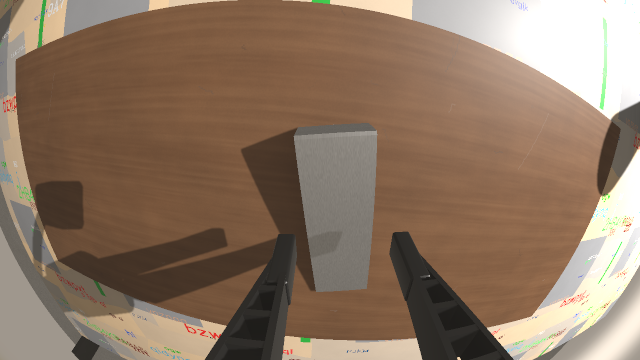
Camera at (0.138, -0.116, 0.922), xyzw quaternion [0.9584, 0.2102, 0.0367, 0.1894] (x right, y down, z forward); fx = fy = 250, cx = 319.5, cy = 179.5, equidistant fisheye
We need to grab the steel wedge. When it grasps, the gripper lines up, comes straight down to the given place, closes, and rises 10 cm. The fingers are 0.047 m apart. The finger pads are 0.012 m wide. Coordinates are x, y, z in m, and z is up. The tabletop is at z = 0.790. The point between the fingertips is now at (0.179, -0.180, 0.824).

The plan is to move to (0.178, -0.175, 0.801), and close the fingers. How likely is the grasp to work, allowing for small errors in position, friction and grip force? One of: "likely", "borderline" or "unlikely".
borderline

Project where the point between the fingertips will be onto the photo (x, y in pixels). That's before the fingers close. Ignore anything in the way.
(342, 213)

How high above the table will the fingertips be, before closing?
0.011 m

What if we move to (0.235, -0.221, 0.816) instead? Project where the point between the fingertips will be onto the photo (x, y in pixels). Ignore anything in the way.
(387, 306)

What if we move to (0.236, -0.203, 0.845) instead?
(414, 325)

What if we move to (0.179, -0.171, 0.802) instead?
(348, 209)

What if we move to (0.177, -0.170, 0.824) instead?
(348, 228)
